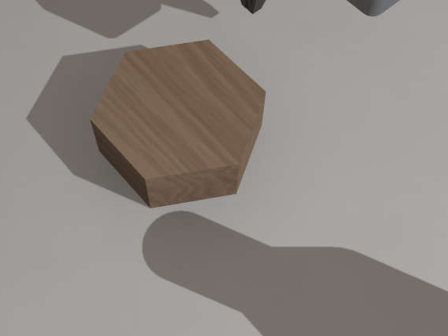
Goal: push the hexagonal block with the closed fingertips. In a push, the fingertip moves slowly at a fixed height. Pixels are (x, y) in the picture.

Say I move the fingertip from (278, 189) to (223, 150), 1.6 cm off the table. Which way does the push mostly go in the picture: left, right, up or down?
left

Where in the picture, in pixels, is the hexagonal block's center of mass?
(180, 122)

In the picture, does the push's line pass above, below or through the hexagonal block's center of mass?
Through it

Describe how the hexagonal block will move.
It slides along with almost no turn.
